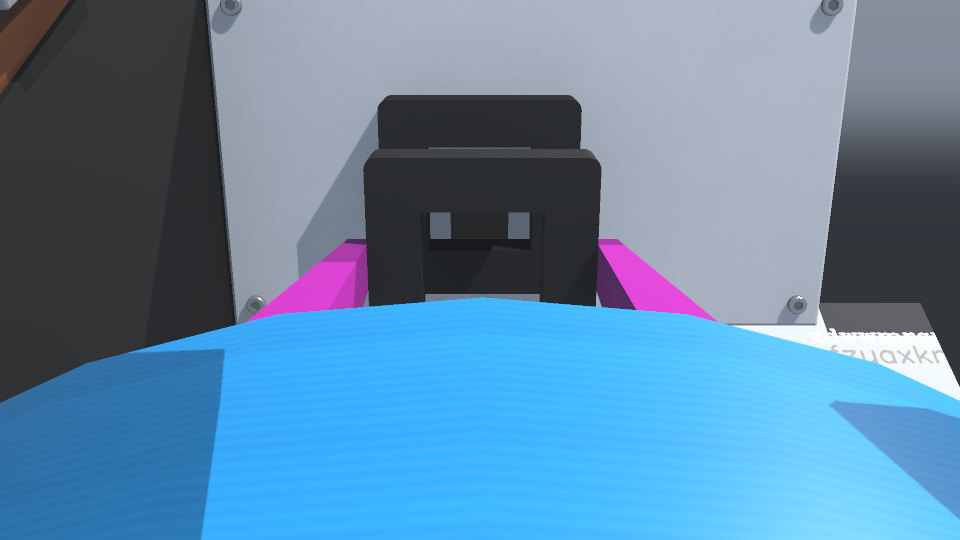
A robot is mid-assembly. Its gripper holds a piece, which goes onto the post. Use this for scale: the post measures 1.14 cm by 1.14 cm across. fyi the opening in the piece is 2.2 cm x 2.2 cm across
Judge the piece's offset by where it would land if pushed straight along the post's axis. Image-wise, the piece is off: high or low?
Low

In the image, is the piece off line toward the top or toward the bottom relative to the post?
Toward the bottom
